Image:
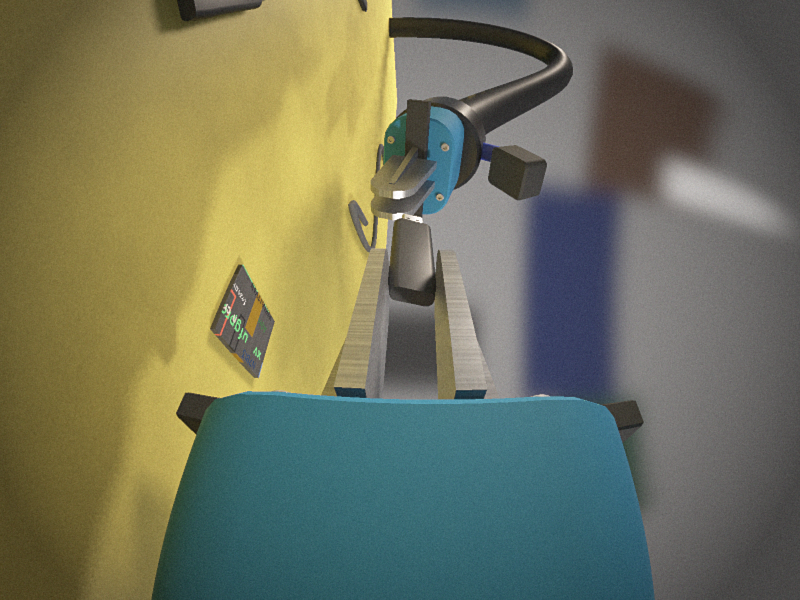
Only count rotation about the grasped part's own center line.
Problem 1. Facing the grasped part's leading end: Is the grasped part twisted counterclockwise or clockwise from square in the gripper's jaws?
counterclockwise

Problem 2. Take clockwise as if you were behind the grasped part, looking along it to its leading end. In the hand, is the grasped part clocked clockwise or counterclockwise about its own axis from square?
clockwise

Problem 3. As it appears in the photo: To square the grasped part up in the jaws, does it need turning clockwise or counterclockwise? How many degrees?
15° counterclockwise

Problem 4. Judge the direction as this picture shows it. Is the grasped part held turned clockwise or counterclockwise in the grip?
clockwise
